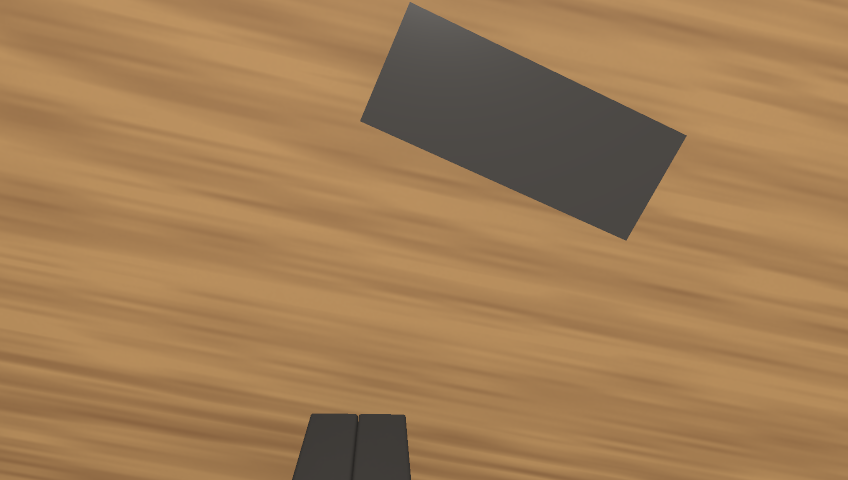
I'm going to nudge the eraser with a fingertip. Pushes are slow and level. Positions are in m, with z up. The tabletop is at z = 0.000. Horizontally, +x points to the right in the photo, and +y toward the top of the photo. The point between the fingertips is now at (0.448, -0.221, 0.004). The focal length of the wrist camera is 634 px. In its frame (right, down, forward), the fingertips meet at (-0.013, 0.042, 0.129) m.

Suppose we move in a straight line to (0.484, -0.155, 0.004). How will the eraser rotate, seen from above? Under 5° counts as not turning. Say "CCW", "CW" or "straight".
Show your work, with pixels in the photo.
The push goes from (359, 448) to (562, 115).
In the photo, it goes mostly up.
The center of mass is at (519, 124).
The push's line passes right of the center of mass.
Pushing up, right of the center of mass, turns it counterclockwise.
Answer: CCW
